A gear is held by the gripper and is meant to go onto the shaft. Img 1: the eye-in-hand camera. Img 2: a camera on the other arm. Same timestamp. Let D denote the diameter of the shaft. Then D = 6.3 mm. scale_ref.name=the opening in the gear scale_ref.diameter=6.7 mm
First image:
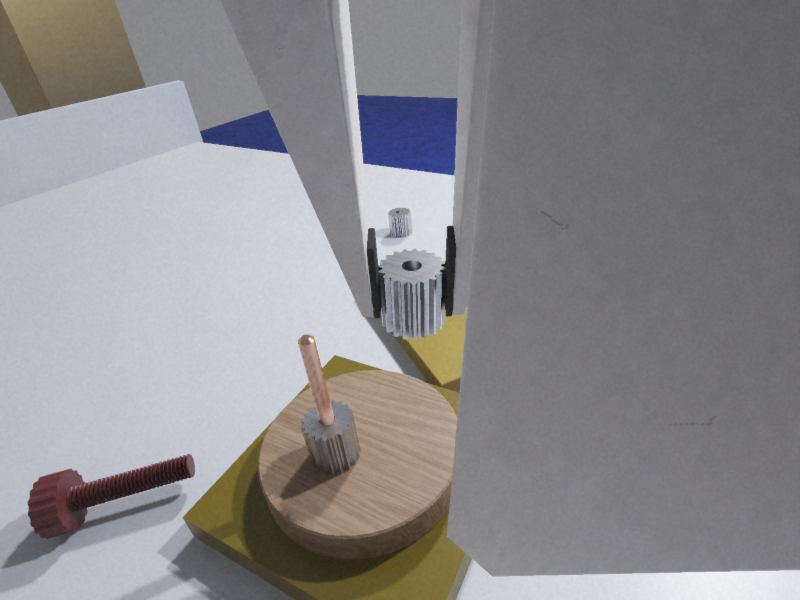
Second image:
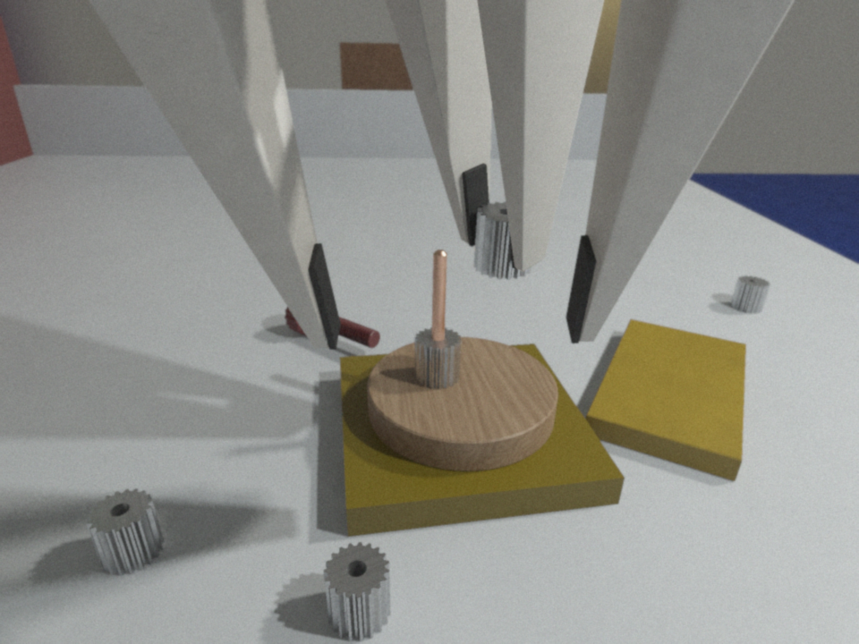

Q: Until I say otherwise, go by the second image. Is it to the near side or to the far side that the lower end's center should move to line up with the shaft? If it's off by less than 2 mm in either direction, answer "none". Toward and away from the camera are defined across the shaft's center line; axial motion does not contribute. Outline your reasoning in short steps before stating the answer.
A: The second image: lower end at (502, 267), shaft at (440, 250)
The first image: lower end at (413, 319), shaft at (305, 337)
Let g be the gap along the axis, d the offset away from the second image's camera, and s the offset to the right in the second image
s ≈ 26.0 mm
In the second image it looks -5.8 mm out along the axis: 0.94 g + 0.34 d - 0.02 s = -5.8
In the first image it looks 37.9 mm across the axis (right is positive): -0.49 d + 0.87 s = 37.9
Solving: g = 5.7 mm, d = -31.2 mm
Answer: far side
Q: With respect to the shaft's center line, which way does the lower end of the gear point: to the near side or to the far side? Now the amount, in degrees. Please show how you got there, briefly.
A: Lower end at (502, 267)
20 mm back along its center line: (507, 218)
If it were straight, that would be at (506, 217)
The difference has a component of 1.1 px to the near side
At about 0.78 px/mm, that's 1.1 / 0.78 = 1.4 mm
Its tail end leans asin(1.4 / 20) = 4° that way, so its lower end points to the far side
Answer: 4° to the far side
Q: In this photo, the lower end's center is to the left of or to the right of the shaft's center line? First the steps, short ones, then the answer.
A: Lower end at (502, 267), shaft at (440, 250)
Gap along the axis ≈ 5.6 mm
Pushed straight on, it lands at (501, 280)
Its miss has a component of 62.0 px right
Scale that way ≈ 2.38 px/mm
Offset = 62.0 / 2.38 = 26.1 mm
Answer: right
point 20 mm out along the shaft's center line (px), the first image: (293, 292)
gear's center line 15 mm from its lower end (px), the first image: (412, 284)
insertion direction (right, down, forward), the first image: [0.10, 0.83, 0.55]
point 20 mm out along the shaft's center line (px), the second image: (441, 206)
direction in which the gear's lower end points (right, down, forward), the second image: [-0.03, 0.86, 0.51]
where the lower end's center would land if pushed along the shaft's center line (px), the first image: (414, 331)
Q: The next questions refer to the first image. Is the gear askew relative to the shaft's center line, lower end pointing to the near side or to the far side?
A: far side
